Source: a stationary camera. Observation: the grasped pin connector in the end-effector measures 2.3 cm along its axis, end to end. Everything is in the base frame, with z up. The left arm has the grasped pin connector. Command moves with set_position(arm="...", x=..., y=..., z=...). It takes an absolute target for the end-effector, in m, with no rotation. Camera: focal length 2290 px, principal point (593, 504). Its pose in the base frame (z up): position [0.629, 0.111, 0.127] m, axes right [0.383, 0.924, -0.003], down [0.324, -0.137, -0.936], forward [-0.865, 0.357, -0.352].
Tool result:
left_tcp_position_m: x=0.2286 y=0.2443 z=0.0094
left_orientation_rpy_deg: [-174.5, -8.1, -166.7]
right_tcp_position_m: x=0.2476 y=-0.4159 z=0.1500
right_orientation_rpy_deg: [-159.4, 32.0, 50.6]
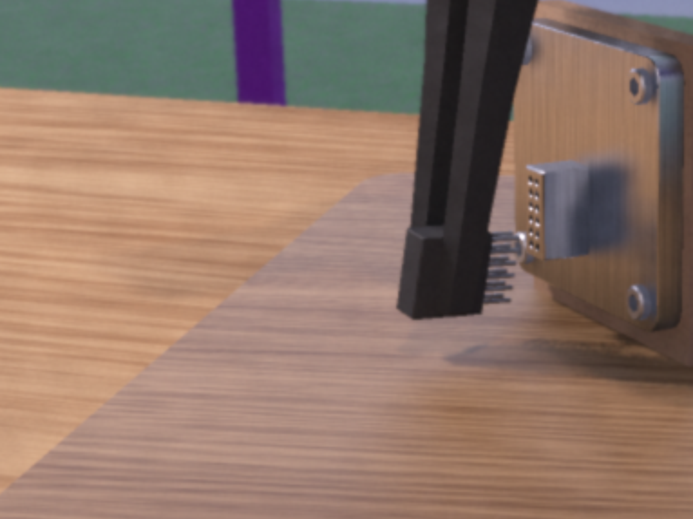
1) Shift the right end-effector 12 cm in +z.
set_position(arm="right", x=0.2476, y=-0.4159, z=0.2700)

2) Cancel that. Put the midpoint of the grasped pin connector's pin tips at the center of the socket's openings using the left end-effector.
set_position(arm="left", x=0.2285, y=0.2493, z=0.0194)
